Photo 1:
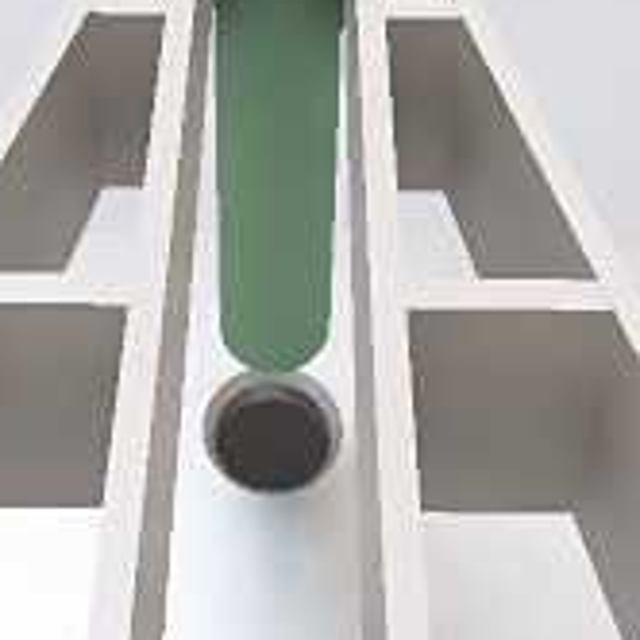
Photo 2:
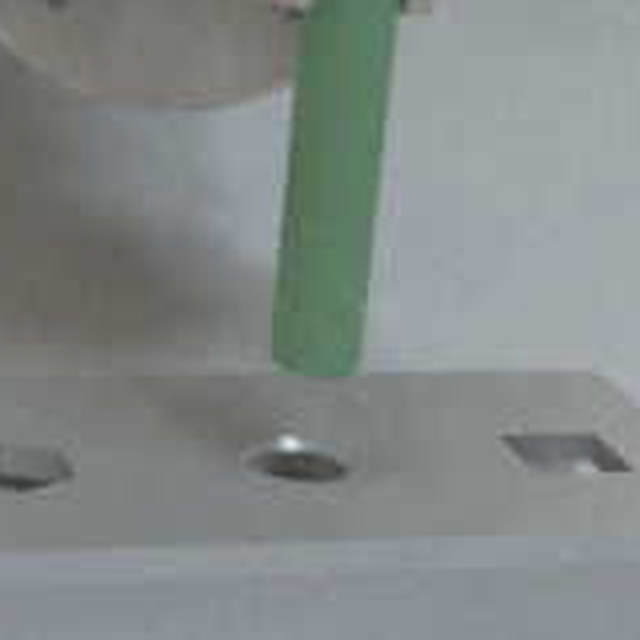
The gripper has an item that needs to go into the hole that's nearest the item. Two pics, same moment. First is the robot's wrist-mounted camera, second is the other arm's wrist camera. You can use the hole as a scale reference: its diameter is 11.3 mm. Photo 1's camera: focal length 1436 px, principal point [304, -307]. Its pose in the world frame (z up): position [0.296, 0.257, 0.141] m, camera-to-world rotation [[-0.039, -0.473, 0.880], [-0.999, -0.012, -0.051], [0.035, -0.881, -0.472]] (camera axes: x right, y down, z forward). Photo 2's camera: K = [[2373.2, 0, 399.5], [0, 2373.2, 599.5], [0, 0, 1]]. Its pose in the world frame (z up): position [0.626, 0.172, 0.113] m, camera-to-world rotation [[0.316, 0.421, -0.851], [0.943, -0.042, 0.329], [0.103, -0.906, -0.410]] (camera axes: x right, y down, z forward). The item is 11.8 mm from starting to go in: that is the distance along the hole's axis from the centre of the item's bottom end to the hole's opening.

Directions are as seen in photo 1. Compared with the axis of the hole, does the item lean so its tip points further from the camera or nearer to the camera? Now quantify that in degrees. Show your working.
If it were straight, the item would be seen about 38° from end-on
It's seen about 36° from end-on
Its rear end leans 38 - 36 = 2° nearer to the camera, so its tip points further from the camera
Final answer: 2 degrees further
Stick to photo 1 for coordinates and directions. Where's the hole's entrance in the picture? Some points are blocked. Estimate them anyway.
[272, 427]
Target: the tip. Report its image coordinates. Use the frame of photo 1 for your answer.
[274, 328]
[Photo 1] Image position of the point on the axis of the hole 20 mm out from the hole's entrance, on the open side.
[278, 283]
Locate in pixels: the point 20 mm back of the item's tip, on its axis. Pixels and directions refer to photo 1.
[276, 178]
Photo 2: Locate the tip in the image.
[314, 367]
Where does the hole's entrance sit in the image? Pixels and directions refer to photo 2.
[300, 459]
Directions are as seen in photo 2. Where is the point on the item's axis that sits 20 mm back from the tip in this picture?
[331, 192]
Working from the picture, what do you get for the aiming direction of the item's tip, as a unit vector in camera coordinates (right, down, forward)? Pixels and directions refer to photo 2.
[-0.11, 0.92, 0.37]
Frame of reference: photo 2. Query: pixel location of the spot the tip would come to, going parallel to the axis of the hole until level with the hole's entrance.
[304, 465]
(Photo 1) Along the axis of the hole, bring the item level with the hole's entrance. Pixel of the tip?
[271, 411]
